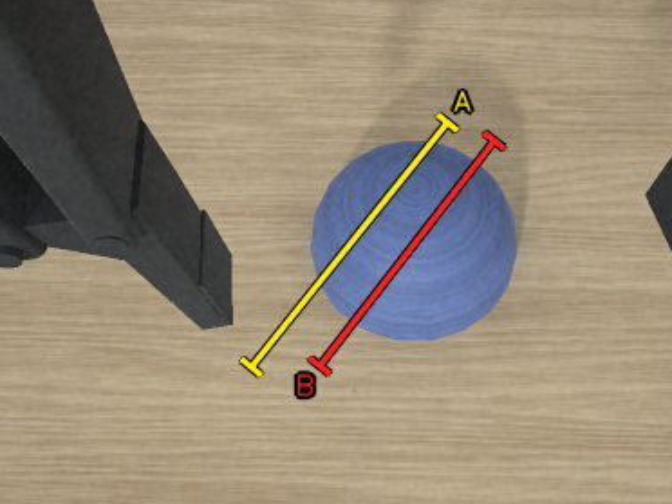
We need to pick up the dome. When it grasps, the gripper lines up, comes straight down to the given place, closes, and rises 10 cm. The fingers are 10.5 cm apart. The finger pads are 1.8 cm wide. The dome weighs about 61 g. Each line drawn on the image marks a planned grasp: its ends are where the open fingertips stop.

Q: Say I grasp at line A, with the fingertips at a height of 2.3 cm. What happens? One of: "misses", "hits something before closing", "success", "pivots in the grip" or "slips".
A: slips
